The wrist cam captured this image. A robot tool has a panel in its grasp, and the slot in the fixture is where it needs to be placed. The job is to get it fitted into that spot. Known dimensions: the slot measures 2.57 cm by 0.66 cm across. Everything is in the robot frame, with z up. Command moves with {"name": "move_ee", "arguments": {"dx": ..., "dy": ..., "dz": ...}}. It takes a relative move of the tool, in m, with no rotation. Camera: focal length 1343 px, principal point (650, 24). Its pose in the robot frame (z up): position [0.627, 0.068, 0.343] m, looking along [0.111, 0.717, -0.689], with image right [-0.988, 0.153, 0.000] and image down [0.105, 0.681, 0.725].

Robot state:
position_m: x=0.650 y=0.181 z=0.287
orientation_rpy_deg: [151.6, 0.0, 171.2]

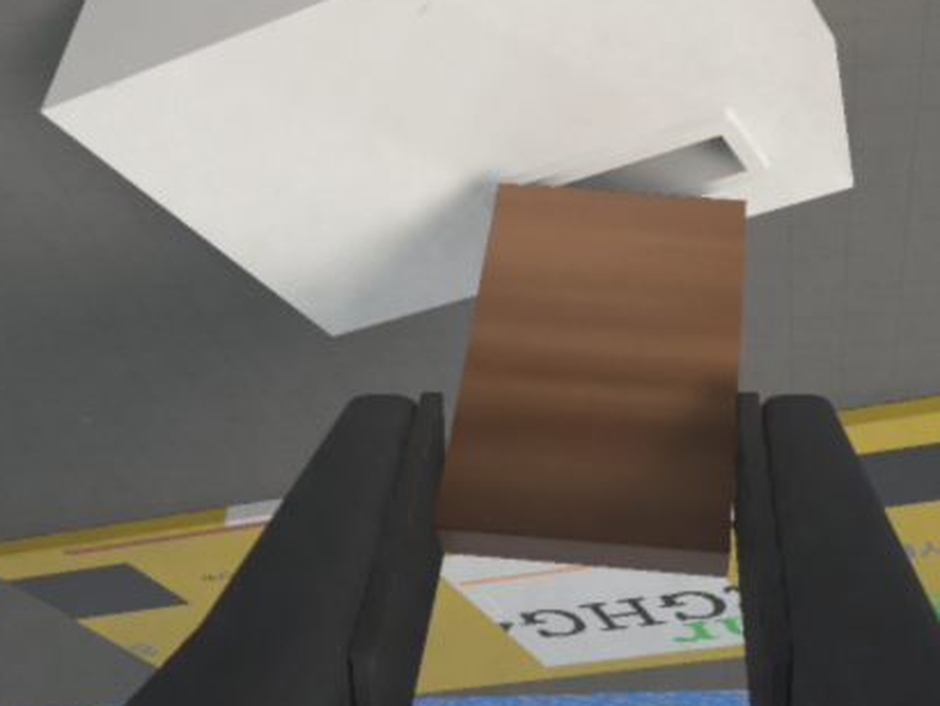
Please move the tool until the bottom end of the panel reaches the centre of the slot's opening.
{"name": "move_ee", "arguments": {"dx": 0.000, "dy": 0.000, "dz": -0.002}}
